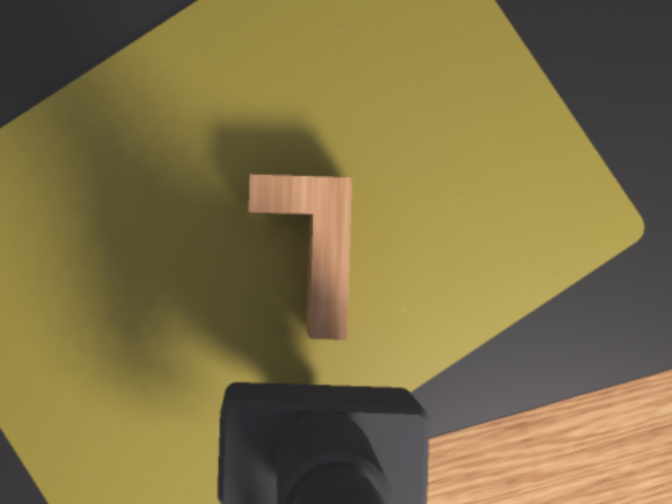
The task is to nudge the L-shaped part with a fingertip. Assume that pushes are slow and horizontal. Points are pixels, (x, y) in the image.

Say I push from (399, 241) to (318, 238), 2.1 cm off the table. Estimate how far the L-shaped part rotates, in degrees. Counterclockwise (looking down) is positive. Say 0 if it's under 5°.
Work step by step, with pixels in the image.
In the image, it goes mostly left.
The center of mass is at (314, 239).
The push's line passes through the center of mass.
Pushing left, through the center of mass, slides it with almost no turn.
Answer: 0
